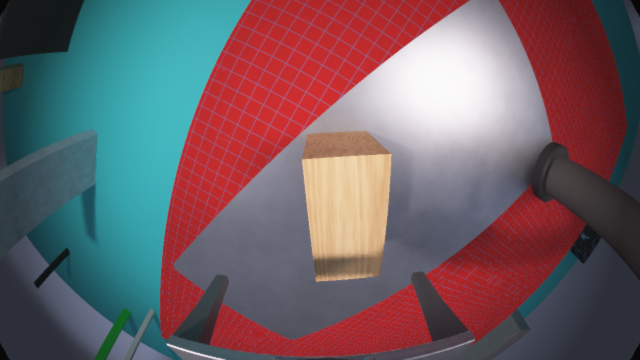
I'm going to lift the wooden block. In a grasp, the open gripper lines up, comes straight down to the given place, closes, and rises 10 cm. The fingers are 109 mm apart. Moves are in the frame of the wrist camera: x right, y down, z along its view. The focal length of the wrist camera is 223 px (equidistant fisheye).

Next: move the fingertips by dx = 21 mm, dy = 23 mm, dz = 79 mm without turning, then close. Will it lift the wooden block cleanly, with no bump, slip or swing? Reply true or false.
false
